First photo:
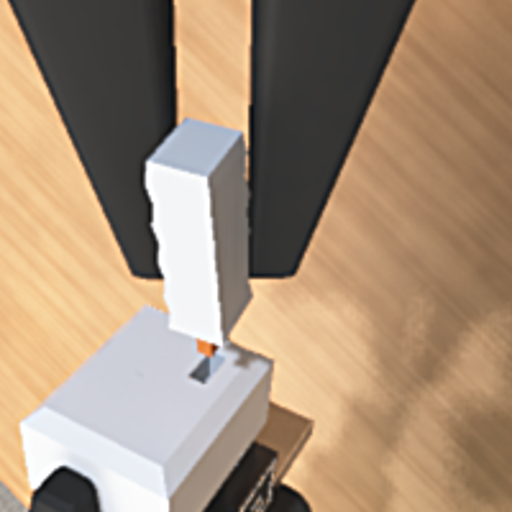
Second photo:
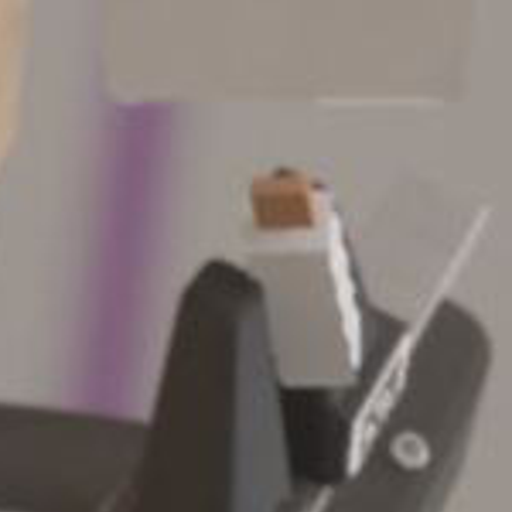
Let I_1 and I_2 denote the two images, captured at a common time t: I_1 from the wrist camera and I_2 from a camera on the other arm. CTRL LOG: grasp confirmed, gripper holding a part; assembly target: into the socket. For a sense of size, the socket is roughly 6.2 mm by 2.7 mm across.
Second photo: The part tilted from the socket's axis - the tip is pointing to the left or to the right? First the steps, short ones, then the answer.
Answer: Tip at [278, 185]
20 mm back along its center line: [309, 308]
If it were straight, that would be at [278, 315]
The difference has a component of 31.1 px to the right
At about 9.59 px/mm, that's 31.1 / 9.59 = 3.2 mm
Its tail end leans asin(3.2 / 20) = 9° that way, so its tip points to the left
=> left

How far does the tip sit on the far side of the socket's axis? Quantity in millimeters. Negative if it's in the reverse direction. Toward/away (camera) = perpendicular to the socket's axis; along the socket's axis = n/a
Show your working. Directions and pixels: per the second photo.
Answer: The second photo: tip at [278, 185], socket at [218, 68]
The first photo: tip at [215, 340], socket at [208, 366]
Let g be the gap along the axis, d the offset away from the second photo's camera, and s the offset to the right in the second photo
s ≈ 5.1 mm
In the second photo it looks 11.0 mm out along the axis: 0.75 g - 0.66 d + 0.02 s = 11.0
In the first photo it looks 3.3 mm out along the axis: 0.7 g + 0.37 d - 0.61 s = 3.3
Solving: g = 11.2 mm, d = -3.8 mm
=> -3.8

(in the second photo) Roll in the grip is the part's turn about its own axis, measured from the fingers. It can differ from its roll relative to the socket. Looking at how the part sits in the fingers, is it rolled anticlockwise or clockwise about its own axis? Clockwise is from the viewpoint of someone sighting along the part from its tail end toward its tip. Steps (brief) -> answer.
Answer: Across its tip, its midline runs from [249, 186] to [307, 183]
Square in the fingers, that would run from [253, 176] to [303, 194]
So it's rolled about 27° clockwise
=> clockwise
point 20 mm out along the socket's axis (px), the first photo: [215, 252]
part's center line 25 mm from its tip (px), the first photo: [199, 184]
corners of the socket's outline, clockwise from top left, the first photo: [210, 349], [227, 357], [205, 383], [188, 375]
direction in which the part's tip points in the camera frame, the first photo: [0.04, 0.68, 0.73]
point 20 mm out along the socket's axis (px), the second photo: [225, 218]
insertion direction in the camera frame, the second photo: [0.01, -0.78, -0.63]
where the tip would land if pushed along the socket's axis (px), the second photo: [277, 97]
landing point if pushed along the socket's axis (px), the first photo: [210, 400]

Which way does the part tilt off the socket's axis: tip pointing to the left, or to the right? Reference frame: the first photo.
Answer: right
